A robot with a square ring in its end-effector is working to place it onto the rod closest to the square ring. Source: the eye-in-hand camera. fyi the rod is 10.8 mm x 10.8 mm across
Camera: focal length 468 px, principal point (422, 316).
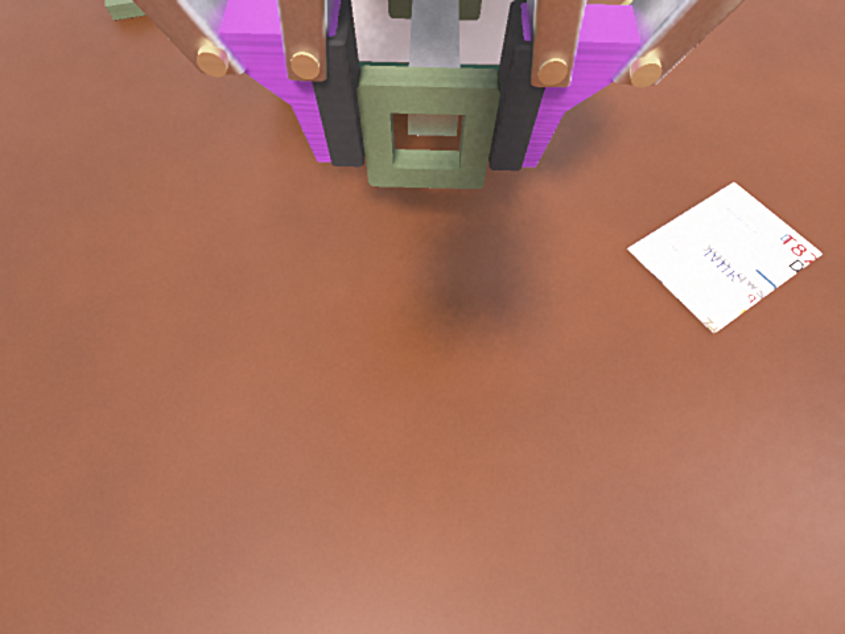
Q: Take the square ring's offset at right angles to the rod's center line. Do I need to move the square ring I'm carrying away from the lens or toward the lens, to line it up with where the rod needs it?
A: I need to move it toward the lens.

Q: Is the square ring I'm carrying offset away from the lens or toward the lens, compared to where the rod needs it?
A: It's offset away from the lens.

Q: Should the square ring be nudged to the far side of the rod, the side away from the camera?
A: No

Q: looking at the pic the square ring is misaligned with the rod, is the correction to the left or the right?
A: to the right

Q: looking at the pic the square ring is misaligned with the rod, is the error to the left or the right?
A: to the left
